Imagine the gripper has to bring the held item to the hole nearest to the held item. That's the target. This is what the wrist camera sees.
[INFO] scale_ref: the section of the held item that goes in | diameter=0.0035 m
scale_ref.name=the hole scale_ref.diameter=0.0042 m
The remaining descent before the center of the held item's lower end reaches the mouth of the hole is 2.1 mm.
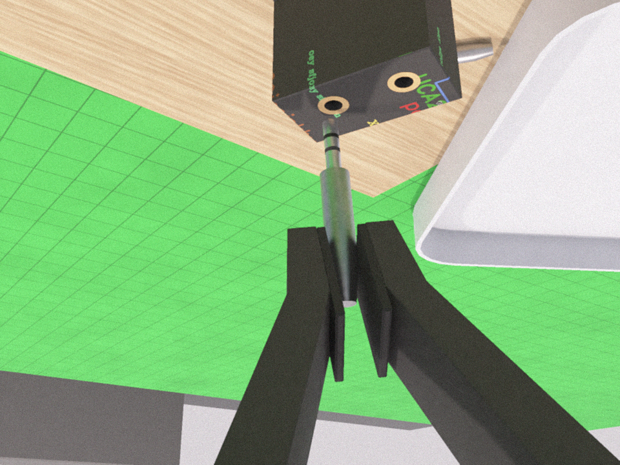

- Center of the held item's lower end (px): (329, 121)
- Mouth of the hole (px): (333, 105)
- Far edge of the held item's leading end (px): (329, 124)
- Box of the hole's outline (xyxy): [324, 100, 342, 110]
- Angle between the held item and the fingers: 30°
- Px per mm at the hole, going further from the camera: 2.5
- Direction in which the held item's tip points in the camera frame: [-0.07, -0.91, 0.40]
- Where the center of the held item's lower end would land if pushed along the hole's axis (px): (329, 113)
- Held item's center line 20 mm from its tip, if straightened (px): (331, 198)
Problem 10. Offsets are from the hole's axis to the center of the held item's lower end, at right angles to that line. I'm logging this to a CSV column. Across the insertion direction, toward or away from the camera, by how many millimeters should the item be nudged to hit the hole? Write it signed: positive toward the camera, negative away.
3.3
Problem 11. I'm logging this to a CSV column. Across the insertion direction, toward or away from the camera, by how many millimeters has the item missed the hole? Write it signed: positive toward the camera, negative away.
-3.3
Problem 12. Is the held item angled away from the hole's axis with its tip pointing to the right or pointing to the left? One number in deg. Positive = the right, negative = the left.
-3
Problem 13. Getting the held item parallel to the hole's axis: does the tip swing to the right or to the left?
Right
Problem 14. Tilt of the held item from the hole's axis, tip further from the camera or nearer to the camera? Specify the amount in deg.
0°
